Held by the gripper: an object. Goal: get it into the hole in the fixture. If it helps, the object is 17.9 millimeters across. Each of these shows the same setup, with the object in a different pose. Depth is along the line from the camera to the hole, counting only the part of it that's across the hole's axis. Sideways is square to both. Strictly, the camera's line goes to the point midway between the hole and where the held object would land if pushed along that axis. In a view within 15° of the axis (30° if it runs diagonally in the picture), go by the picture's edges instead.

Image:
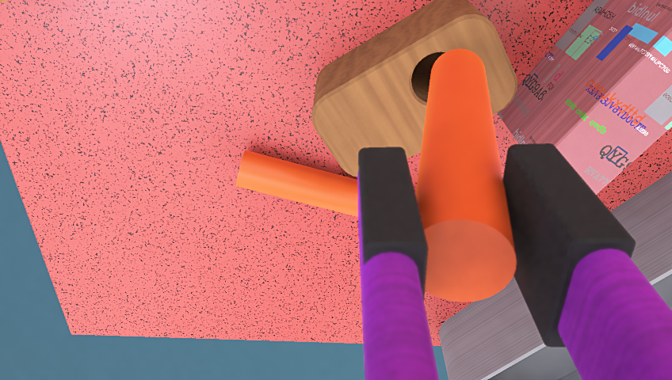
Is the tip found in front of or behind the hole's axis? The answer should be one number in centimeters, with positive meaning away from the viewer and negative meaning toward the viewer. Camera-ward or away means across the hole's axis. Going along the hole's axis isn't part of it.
-0.3
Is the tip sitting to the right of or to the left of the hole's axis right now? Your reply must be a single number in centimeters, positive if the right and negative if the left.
0.6
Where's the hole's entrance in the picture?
(438, 79)

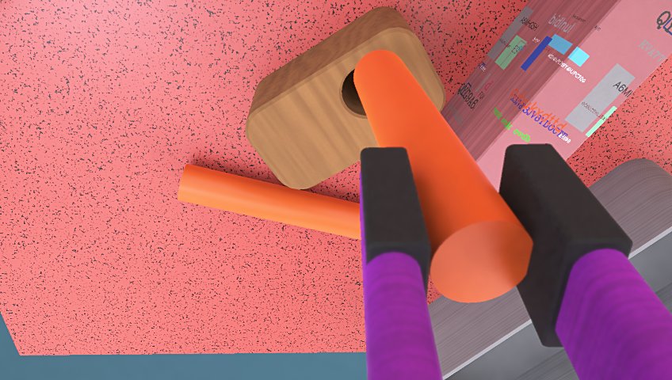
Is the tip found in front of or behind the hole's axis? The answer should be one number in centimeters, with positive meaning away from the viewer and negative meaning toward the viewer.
-0.9
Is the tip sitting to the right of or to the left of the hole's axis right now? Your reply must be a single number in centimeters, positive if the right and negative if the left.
0.5
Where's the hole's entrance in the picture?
(368, 91)
